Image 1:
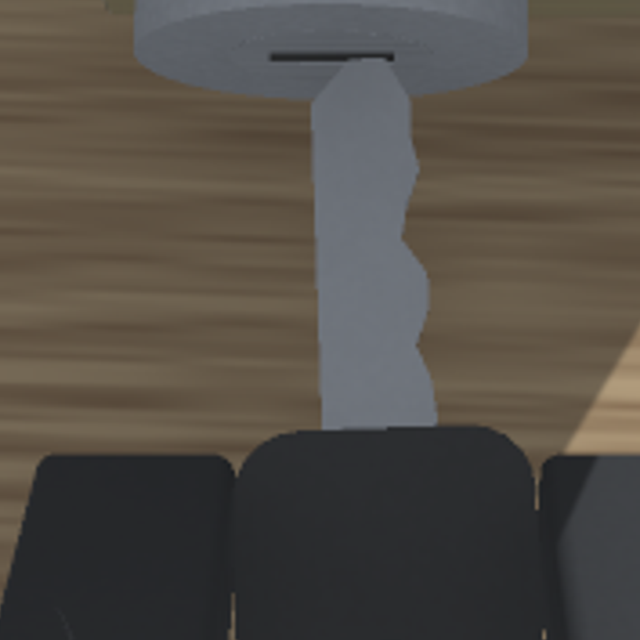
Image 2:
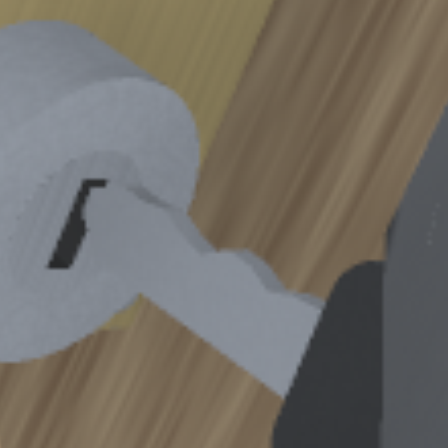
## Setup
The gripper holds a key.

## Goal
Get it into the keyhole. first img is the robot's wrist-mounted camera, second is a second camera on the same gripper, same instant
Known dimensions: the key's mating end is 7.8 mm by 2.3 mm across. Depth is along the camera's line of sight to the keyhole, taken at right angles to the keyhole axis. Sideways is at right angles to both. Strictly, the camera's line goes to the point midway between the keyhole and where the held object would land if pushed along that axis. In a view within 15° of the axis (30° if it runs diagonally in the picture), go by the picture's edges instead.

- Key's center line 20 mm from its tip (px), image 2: [269, 322]

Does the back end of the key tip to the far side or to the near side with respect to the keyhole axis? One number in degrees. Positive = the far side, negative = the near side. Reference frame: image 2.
-2
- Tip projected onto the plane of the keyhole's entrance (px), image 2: [95, 198]
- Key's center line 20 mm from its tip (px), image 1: [378, 354]
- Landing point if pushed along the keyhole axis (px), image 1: [367, 59]

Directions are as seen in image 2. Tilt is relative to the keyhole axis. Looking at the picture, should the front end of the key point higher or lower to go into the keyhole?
higher

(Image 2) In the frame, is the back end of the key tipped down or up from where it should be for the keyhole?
up
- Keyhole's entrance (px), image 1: [331, 56]
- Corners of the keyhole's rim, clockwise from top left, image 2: [83, 178], [108, 178], [71, 267], [45, 269]
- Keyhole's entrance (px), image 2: [77, 224]
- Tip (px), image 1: [367, 62]
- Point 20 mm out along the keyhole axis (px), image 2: [246, 356]
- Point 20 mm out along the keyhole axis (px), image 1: [330, 351]

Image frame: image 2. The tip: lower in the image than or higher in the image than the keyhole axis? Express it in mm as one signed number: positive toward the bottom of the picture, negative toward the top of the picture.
-3

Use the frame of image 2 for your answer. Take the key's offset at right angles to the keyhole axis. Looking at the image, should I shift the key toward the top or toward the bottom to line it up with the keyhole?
Shift it toward the bottom of the image.

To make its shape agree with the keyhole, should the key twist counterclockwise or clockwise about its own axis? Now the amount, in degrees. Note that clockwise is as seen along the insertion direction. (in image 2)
1 degree clockwise

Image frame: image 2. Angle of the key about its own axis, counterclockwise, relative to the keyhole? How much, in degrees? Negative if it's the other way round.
+1
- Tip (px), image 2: [97, 199]

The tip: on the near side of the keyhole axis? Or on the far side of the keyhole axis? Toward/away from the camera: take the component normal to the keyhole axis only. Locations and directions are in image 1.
Far side

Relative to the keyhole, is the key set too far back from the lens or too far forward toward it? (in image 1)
Too far back from the lens, 1 mm.

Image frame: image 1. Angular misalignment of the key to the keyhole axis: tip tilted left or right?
Left
